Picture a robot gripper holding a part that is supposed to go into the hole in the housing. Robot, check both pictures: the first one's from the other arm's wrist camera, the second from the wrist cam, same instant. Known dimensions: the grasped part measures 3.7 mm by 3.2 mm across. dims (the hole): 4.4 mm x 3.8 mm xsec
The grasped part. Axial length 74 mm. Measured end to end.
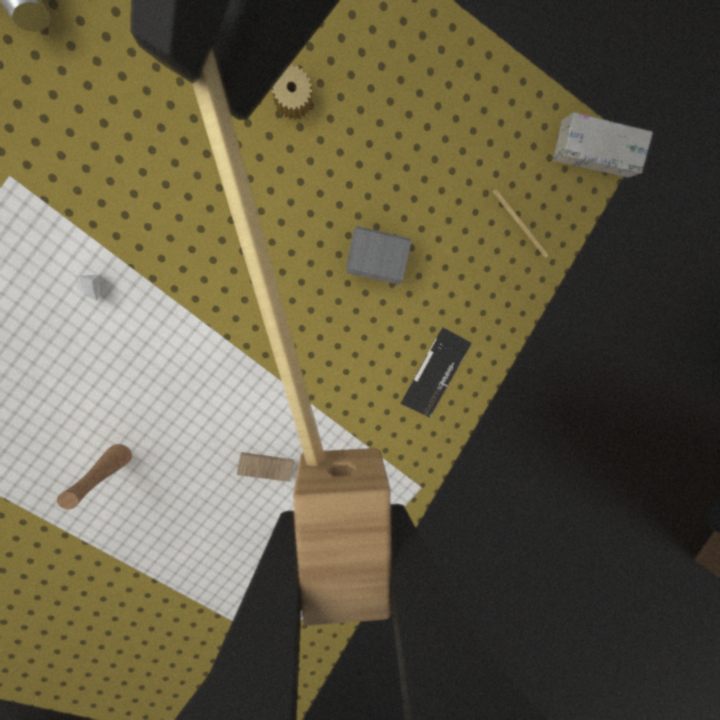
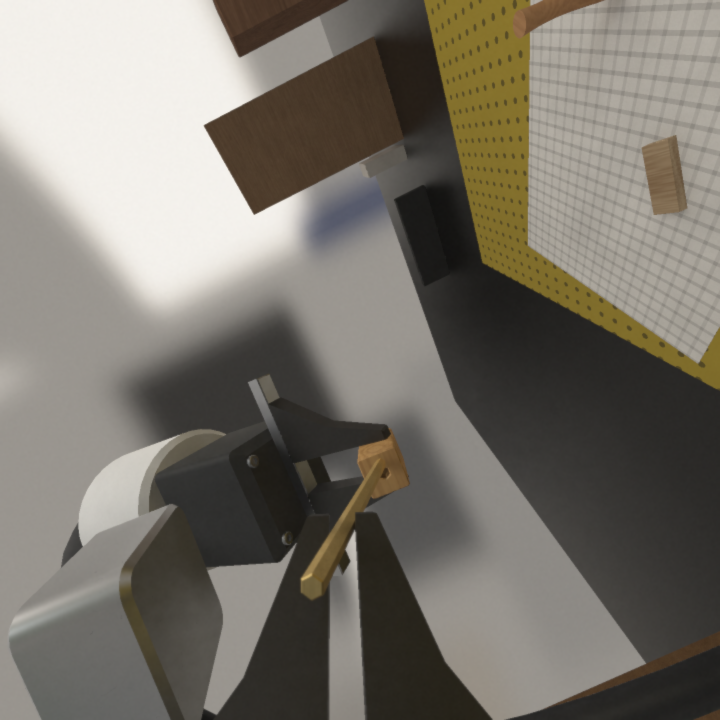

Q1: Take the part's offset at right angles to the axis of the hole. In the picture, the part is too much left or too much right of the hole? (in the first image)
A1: Too much left

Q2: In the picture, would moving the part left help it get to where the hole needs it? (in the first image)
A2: No

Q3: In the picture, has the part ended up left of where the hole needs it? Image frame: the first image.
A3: Yes

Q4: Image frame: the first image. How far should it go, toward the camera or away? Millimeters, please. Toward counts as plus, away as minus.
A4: +1 mm

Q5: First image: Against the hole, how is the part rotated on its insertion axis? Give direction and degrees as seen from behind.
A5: Clockwise 22°

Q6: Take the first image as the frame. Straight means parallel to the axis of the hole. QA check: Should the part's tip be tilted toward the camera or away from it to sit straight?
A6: The tip should be tilted 5° toward the camera.

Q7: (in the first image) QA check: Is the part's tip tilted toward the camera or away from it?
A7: The tip is tilted 5° away from the camera.

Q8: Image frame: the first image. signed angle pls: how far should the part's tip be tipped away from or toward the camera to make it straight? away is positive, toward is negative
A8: -5°

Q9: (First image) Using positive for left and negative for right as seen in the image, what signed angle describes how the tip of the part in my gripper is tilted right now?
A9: -11°

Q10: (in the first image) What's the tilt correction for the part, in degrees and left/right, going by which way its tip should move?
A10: 11° left
